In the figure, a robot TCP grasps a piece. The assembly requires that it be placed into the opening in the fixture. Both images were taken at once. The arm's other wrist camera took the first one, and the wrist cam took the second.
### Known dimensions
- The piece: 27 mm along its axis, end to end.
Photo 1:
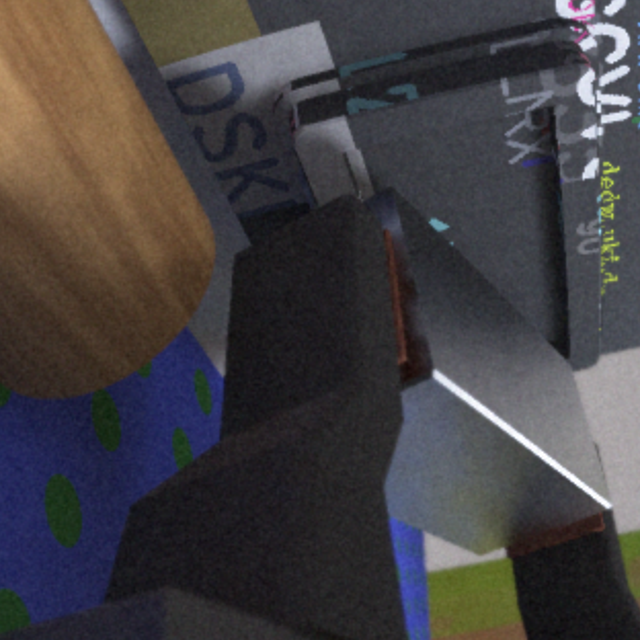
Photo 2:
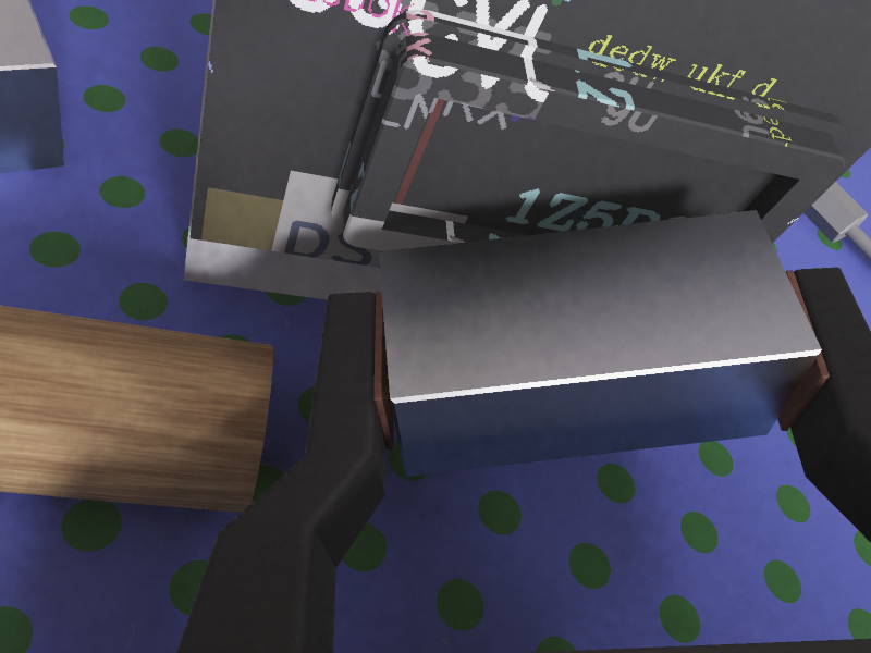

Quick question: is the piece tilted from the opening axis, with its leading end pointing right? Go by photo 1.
No

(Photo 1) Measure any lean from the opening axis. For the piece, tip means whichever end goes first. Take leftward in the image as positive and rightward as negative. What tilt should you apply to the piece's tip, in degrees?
-2°

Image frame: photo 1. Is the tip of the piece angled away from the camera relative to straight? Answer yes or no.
no

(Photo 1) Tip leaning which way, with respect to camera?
Toward the camera.

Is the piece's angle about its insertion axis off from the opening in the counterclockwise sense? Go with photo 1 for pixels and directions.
Yes.

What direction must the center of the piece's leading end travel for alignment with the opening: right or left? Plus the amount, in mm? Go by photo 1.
Right, 9.4 mm
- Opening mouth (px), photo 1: (478, 272)
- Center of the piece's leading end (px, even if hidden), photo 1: (426, 323)
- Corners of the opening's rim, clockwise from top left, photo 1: (341, 153), (554, 104), (570, 358), (422, 389)
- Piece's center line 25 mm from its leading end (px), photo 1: (460, 474)
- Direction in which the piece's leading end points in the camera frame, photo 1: [-0.11, -0.85, 0.51]
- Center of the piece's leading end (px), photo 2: (561, 278)
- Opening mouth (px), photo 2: (587, 204)
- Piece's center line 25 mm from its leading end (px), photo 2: (593, 407)
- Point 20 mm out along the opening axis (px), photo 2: (610, 302)
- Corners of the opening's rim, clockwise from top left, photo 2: (434, 97), (800, 179), (700, 282), (381, 229)
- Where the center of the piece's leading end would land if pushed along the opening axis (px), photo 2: (553, 239)
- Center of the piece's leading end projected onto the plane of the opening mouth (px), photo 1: (418, 278)
